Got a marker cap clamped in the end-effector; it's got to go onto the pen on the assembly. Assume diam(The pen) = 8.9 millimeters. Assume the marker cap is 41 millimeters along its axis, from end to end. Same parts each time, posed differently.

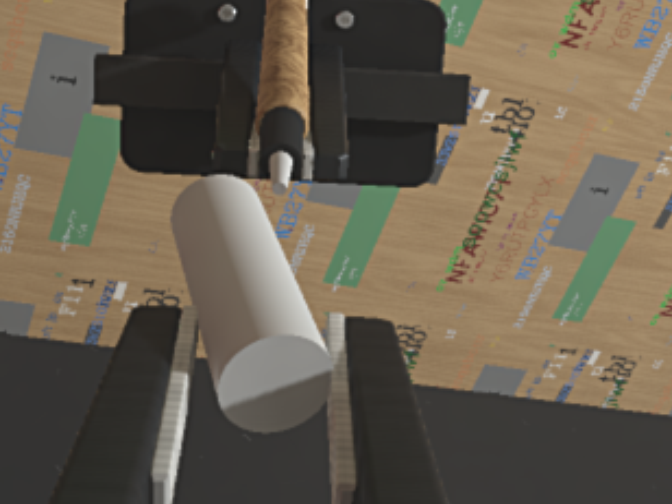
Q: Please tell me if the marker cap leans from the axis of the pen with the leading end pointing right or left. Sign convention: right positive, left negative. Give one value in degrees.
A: -14

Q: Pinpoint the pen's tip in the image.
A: (279, 189)

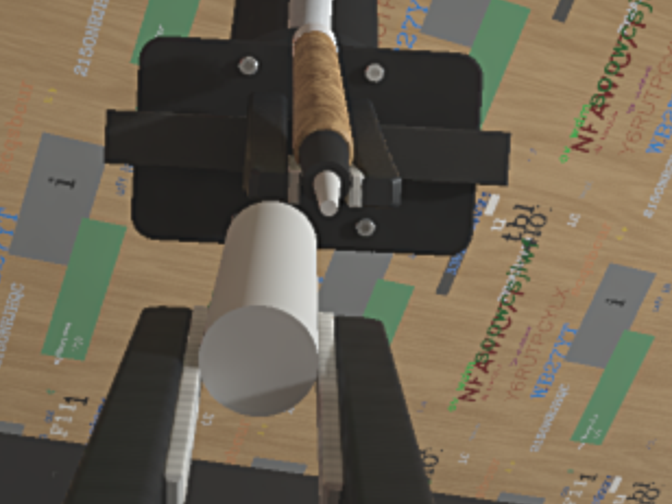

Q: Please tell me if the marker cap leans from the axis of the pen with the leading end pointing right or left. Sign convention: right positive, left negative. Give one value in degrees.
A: 1

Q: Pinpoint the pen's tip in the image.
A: (328, 208)

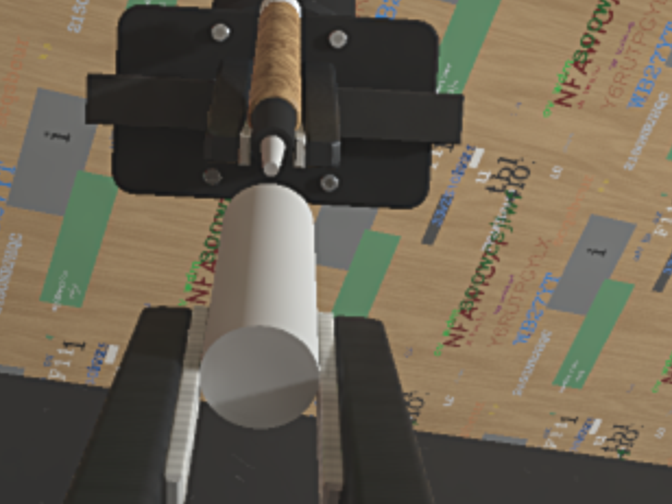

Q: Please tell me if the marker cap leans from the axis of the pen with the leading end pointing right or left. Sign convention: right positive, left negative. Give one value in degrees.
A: 0

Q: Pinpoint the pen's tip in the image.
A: (271, 169)

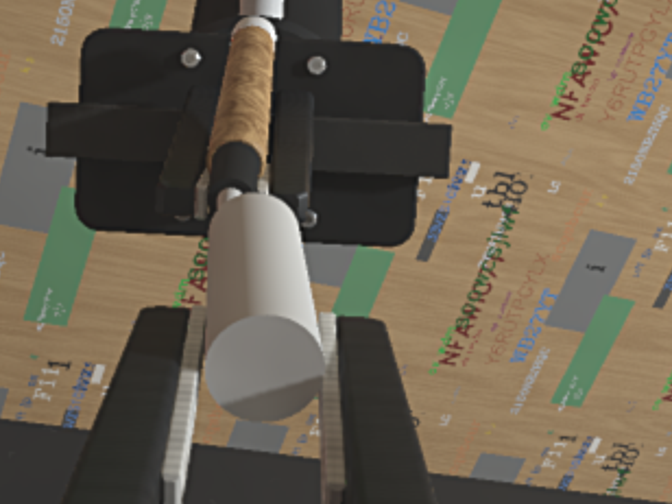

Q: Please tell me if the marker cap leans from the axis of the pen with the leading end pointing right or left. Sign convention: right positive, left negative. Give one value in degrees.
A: -4

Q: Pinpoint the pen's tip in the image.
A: (226, 228)

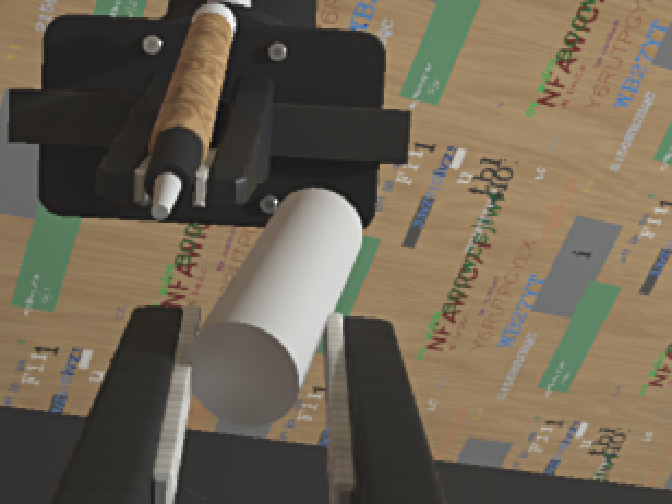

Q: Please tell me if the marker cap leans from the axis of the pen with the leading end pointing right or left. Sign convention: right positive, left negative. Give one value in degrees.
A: 14

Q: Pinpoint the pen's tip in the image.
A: (160, 212)

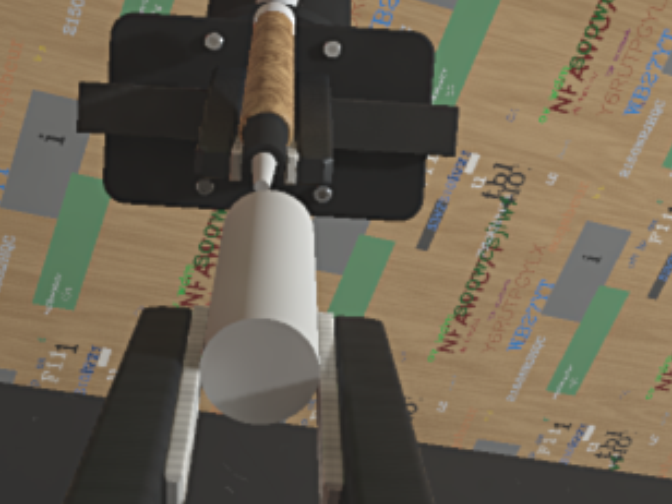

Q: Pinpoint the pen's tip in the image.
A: (261, 187)
